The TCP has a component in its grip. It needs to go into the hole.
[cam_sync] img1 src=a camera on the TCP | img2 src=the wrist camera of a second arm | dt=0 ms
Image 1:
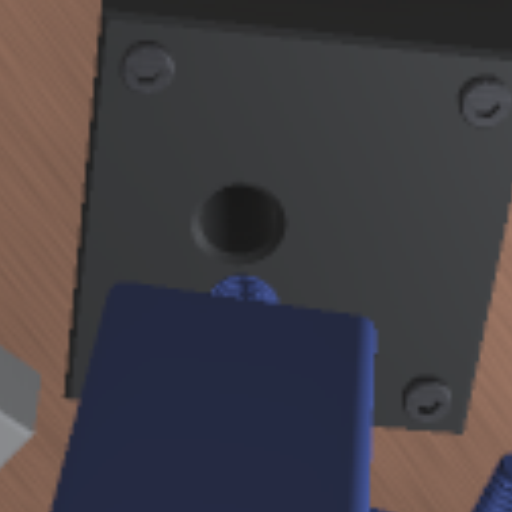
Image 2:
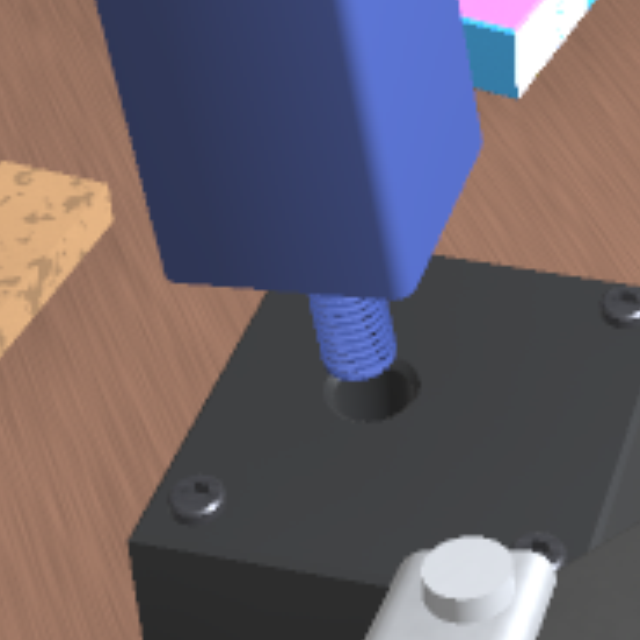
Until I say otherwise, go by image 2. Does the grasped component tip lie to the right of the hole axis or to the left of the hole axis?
left
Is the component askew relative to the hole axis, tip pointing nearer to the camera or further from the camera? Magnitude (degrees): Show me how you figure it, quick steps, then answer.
Tip at (360, 357)
30 mm back along its center line: (313, 134)
If it were straight, that would be at (343, 135)
The difference has a component of 4.5 px further from the camera
At about 6.05 px/mm, that's 4.5 / 6.05 = 0.7 mm
Its tail end leans asin(0.7 / 30) = 1° that way, so its tip points nearer to the camera
Final answer: nearer, 1 deg
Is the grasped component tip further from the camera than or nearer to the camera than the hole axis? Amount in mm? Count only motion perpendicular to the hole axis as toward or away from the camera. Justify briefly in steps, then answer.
Image 2: tip at (360, 357), hole at (372, 387)
Image 1: tip at (243, 304), hole at (238, 223)
Let g be the gap along the axis, d the offset away from image 2's camera, and s the offset to the right in image 2
s ≈ -1.0 mm
In image 2 it looks 3.3 mm out along the axis: 0.72 g + 0.69 d = 3.3
In image 1 it looks 8.8 mm out along the axis: 0.47 g - 0.86 d - 0.2 s = 8.8
Solving: g = 9.3 mm, d = -4.9 mm
Final answer: nearer, 4.9 mm
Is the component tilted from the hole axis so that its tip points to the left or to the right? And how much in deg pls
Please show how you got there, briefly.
Tip at (360, 357)
30 mm back along its center line: (313, 134)
If it were straight, that would be at (343, 135)
The difference has a component of 29.4 px to the left
At about 10.08 px/mm, that's 29.4 / 10.08 = 2.9 mm
Its tail end leans asin(2.9 / 30) = 6° that way, so its tip points to the right
Final answer: right, 6 deg
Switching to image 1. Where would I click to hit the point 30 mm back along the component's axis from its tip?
(219, 465)
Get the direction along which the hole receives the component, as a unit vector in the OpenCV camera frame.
[-0.02, -0.44, 0.90]
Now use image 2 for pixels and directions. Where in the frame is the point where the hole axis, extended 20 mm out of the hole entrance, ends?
(361, 249)
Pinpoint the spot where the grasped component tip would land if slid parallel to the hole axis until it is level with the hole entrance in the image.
(365, 420)
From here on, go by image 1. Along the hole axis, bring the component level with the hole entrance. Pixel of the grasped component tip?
(241, 262)
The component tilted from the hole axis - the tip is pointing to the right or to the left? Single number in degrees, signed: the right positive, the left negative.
6
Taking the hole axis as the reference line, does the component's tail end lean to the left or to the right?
left
